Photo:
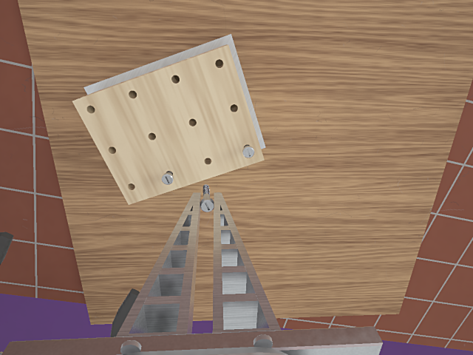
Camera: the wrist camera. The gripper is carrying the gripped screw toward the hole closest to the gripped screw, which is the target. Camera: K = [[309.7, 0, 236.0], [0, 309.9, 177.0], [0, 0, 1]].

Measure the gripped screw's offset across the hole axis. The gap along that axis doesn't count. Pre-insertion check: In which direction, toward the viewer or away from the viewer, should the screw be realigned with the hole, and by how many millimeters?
Toward the viewer, 7.3 mm

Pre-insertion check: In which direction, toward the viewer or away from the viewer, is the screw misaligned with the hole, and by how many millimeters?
Away from the viewer, 7.3 mm

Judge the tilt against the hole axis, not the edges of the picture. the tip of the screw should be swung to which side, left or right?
right
